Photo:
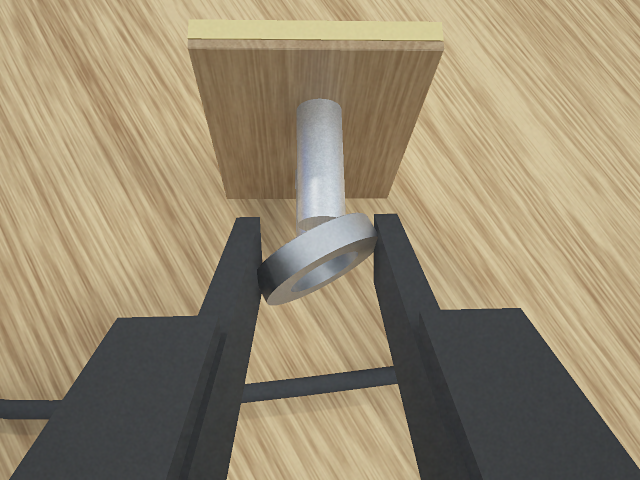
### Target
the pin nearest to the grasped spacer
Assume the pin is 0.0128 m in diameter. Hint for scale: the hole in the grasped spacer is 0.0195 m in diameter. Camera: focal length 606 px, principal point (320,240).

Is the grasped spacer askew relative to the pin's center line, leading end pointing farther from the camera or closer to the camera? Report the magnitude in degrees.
closer, 2.3 degrees
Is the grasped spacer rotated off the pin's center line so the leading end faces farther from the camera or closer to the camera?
closer
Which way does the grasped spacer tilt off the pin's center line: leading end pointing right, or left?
left
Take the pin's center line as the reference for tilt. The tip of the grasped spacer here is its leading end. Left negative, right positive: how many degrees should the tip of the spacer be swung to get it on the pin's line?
27.5°
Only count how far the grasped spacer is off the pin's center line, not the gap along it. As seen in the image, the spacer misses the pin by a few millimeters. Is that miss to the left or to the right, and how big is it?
To the left, 2.9 mm
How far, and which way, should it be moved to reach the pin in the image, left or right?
2.9 mm right
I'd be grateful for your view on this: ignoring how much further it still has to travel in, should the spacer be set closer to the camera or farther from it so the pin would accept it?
farther
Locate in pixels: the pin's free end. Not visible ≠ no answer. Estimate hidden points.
(321,224)
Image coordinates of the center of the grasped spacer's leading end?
(311,248)
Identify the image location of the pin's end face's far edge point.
(321,232)
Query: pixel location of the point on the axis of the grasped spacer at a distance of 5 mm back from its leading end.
(320,264)
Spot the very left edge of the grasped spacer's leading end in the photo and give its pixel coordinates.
(253,278)
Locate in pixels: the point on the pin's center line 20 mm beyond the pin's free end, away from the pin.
(323,298)
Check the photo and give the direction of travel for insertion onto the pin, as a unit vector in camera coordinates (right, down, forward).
[-0.02, -0.95, 0.32]
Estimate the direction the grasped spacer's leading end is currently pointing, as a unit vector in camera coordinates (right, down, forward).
[-0.48, -0.84, 0.25]
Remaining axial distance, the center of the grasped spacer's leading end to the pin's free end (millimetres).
7.7 mm
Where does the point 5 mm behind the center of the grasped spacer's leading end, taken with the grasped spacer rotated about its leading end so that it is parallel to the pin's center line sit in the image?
(311,267)
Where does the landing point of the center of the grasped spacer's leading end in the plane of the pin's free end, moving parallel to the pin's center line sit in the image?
(310,220)
